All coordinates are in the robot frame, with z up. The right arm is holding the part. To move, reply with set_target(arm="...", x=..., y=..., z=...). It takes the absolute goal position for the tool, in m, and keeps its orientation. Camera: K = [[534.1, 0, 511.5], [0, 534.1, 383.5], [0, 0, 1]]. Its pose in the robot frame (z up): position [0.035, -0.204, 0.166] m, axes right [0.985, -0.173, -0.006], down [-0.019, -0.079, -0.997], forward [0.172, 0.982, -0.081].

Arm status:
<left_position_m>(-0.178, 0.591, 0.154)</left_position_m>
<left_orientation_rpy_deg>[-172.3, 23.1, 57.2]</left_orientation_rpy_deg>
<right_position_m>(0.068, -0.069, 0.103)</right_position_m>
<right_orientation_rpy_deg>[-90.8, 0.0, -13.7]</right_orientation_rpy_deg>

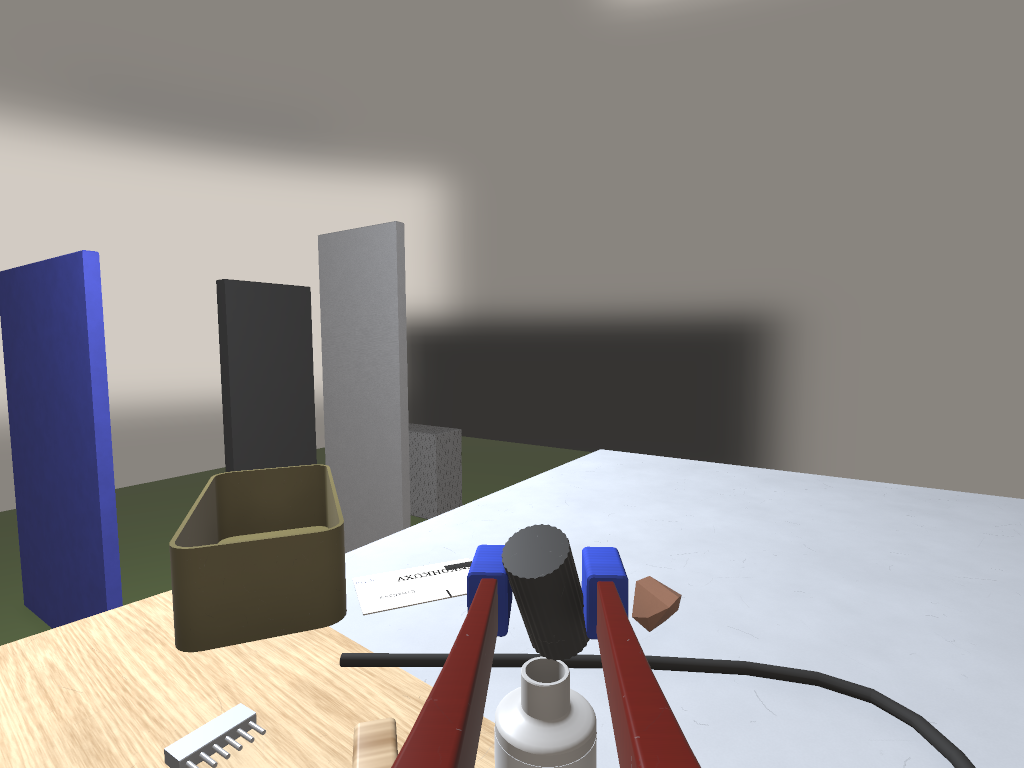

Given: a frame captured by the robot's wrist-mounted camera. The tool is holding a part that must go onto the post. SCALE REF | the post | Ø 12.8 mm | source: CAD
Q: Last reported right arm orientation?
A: [-90.8, 0.0, -13.7]
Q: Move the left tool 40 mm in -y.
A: set_target(arm="left", x=-0.178, y=0.551, z=0.154)
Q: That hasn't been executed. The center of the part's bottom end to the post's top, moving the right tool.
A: set_target(arm="right", x=0.063, y=-0.072, z=0.095)
